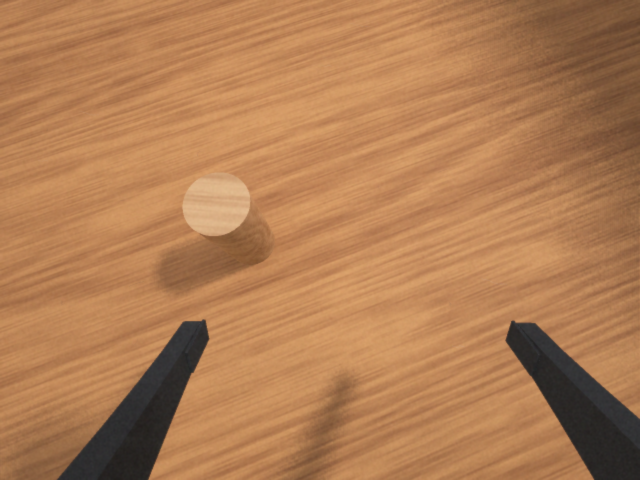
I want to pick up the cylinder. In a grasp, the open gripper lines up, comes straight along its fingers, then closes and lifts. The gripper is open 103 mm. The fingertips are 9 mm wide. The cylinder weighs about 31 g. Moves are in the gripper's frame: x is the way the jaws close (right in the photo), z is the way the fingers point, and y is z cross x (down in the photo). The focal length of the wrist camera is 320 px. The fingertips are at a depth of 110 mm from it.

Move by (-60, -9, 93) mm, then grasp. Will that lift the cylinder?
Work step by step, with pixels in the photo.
Open fingertips: (159, 212) and (330, 211)
Their height above the table: 24 mm
Way in: clear.
The fingers overlap it by 49 mm from their tips.
Width at the pads: 30 mm
Once gripped, the pads press on it head-on.
Weight: about 31 g
Center of mass: (237, 226)
The pads can hold that.
Answer: Yes

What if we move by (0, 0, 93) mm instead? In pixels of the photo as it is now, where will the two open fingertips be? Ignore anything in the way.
(259, 225) and (429, 225)

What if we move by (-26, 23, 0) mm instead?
(148, 376) and (421, 378)

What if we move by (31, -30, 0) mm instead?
(294, 251) and (639, 251)
